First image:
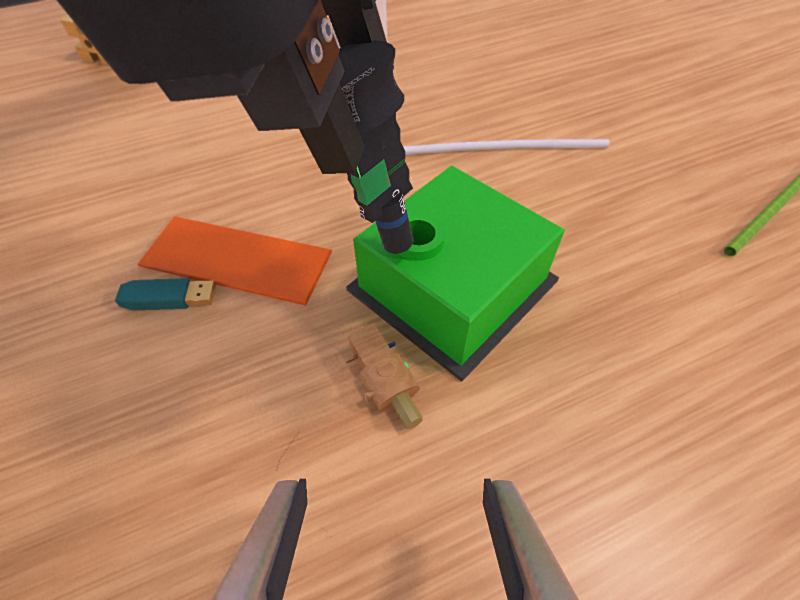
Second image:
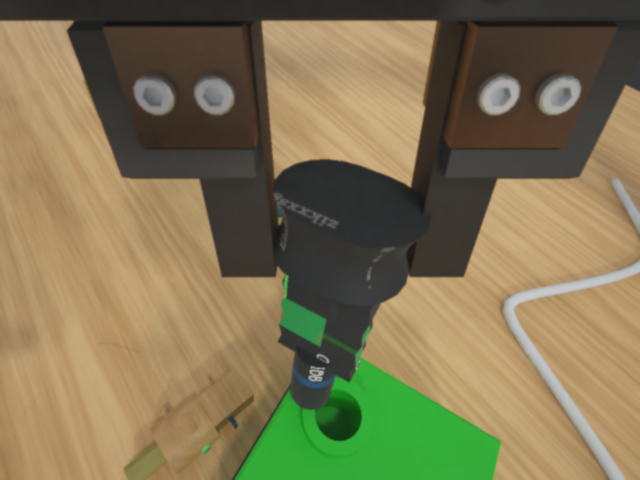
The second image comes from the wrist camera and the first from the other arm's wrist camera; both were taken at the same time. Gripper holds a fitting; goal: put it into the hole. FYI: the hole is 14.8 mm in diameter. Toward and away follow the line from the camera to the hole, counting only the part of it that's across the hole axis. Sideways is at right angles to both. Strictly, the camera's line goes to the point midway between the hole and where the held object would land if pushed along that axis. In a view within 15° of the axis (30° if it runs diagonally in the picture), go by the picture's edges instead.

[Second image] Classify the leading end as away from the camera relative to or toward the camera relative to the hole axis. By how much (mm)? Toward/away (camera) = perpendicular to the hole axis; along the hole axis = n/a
away, 1.7 mm
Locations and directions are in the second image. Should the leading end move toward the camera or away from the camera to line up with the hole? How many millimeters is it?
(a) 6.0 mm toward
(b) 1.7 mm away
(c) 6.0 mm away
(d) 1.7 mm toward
d
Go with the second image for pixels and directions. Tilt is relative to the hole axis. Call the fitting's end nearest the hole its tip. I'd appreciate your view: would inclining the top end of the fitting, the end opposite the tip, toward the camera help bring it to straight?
Yes
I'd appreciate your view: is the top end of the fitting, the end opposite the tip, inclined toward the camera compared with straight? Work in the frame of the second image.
No
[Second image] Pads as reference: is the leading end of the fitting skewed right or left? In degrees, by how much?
left, 7°
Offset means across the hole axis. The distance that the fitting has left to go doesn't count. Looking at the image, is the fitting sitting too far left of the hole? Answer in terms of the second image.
Yes
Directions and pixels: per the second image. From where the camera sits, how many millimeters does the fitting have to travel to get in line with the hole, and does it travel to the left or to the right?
11.1 mm, to the right
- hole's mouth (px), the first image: (418, 232)
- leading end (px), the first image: (398, 243)
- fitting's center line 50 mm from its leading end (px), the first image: (369, 138)
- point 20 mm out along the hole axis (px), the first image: (419, 196)
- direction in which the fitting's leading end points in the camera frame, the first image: [0.20, 0.61, 0.77]
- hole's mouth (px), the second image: (338, 414)
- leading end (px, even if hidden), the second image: (310, 390)
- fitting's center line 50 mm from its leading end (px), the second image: (332, 286)
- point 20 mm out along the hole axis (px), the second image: (349, 397)
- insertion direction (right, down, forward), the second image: [-0.11, 0.61, 0.78]
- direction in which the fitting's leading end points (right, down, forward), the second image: [-0.12, 0.75, 0.65]
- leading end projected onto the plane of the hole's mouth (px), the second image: (309, 391)
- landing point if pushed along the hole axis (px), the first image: (398, 245)
